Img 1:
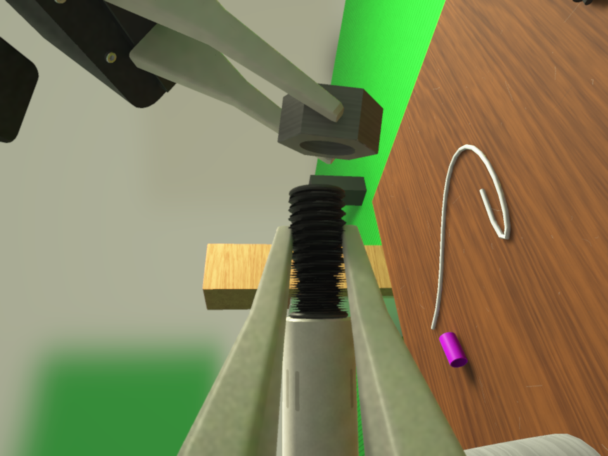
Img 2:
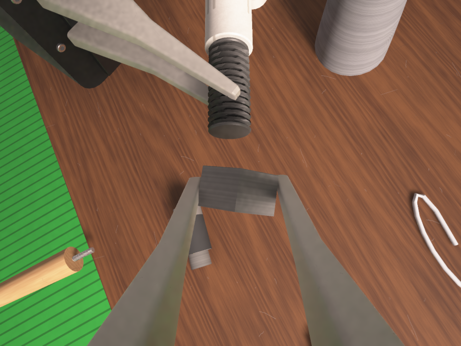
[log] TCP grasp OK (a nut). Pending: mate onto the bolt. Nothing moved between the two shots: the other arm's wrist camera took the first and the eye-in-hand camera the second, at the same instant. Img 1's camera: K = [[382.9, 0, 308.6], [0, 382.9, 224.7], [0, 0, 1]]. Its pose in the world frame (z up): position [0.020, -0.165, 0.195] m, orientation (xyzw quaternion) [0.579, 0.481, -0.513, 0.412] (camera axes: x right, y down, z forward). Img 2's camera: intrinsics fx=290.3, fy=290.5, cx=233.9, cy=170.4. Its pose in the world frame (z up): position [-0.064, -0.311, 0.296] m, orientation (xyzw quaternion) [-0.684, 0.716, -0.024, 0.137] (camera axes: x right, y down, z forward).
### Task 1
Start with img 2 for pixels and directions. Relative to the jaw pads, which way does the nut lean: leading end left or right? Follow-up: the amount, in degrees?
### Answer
9° right
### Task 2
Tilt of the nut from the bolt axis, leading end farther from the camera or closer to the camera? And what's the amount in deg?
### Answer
8° closer
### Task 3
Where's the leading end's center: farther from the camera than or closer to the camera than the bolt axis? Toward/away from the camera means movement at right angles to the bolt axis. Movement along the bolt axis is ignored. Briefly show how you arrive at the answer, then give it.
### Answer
Img 2: leading end at (240, 172), bolt at (229, 132)
Img 1: leading end at (327, 148), bolt at (316, 191)
Let g be the gap along the axis, d the offset away from img 2's camera, and s the offset to the right in img 2
s ≈ 4.8 mm
In img 2 it looks 17.8 mm out along the axis: 0.94 g + 0.35 d - 0.01 s = 17.8
In img 1 it looks 4.1 mm across the axis (right is positive): 1.0 d = 4.1
Solving: g = 17.5 mm, d = 4.1 mm
Answer: farther
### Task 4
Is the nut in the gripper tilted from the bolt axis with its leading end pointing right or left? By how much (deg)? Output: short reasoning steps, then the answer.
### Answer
Leading end at (240, 172)
10 mm back along its center line: (237, 194)
If it were straight, that would be at (241, 194)
The difference has a component of 3.4 px left
At about 2.25 px/mm, that's 3.4 / 2.25 = 1.5 mm
Its tail end leans asin(1.5 / 10) = 9° that way, so its leading end points right
Answer: 9° right
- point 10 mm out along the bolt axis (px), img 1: (316, 163)
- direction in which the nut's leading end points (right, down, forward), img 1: [-0.12, 0.99, -0.03]
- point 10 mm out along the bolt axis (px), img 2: (229, 153)
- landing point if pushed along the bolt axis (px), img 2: (240, 135)
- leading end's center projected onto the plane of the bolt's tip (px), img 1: (328, 195)
